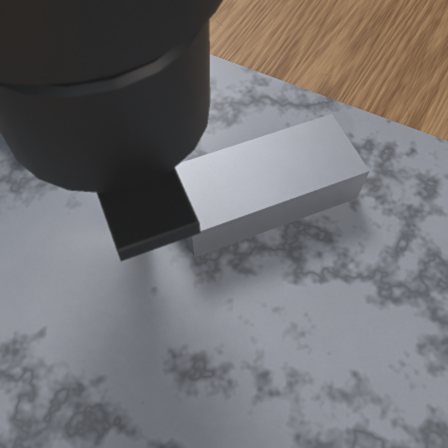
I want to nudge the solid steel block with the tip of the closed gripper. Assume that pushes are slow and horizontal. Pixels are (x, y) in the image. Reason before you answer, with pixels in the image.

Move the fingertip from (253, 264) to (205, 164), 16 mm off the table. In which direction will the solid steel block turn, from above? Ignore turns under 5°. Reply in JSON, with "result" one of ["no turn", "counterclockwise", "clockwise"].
Center of mass: (264, 183)
Looking along the push, its line passes 20 mm left of the center of mass.
Pushing on the left turns it clockwise.
Answer: {"result": "clockwise"}
